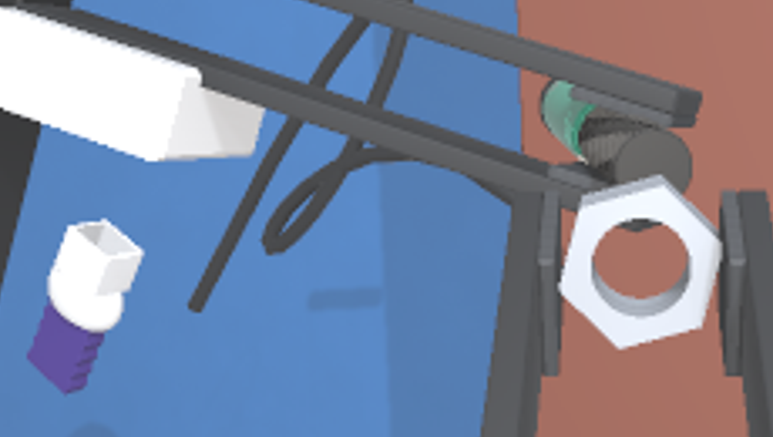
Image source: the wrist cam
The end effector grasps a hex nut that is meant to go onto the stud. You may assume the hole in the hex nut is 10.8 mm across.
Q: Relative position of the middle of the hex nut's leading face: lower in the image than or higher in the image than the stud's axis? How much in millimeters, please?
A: 8 mm lower
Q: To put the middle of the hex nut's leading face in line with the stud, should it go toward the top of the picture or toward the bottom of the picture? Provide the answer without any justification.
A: up
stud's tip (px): (654, 169)
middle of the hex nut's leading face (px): (640, 252)
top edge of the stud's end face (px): (654, 129)
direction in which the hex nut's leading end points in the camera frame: [0.00, -0.12, 0.99]
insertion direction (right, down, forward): [-0.18, -0.14, 0.97]
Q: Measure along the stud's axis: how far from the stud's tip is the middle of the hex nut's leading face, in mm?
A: Hard to tell from nearly end-on: roughly 0 to 14 mm. A look from the side would settle it.
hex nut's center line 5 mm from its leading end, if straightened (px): (648, 261)
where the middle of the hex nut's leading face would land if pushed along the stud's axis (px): (628, 237)
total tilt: 10.4 degrees
